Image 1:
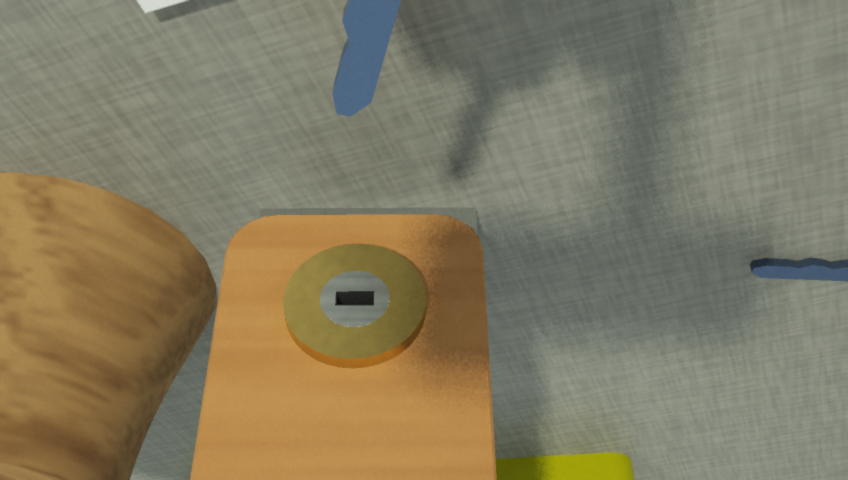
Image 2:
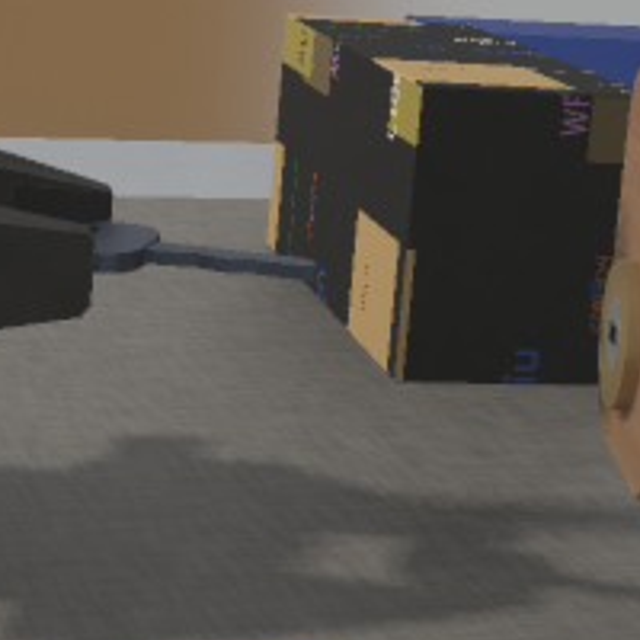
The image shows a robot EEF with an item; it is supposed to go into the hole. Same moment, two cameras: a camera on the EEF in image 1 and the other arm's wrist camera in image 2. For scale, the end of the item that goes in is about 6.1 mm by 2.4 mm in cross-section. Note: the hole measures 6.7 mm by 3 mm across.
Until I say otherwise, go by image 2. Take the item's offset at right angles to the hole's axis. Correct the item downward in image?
Yes

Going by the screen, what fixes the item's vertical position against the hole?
Bring it lower

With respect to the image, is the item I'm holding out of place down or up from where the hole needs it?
up

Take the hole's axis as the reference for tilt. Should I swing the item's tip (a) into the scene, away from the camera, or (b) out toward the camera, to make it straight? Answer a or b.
a

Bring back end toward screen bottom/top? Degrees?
Toward screen bottom, 1.8°
